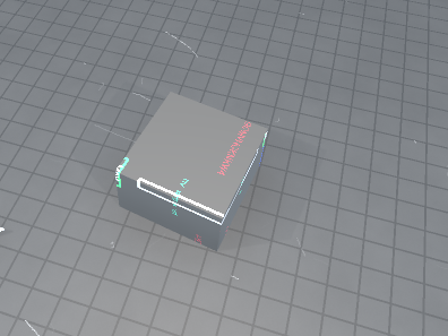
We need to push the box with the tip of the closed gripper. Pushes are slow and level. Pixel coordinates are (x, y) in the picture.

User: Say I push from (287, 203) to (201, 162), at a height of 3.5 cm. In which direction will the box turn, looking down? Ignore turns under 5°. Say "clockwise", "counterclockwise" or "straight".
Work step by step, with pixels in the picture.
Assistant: In the picture, it goes mostly left.
The center of mass is at (192, 167). Projected to the push's height, it's at (193, 158).
The push's line passes through the center of mass.
Pushing left, through the center of mass, slides it with almost no turn.
Answer: straight
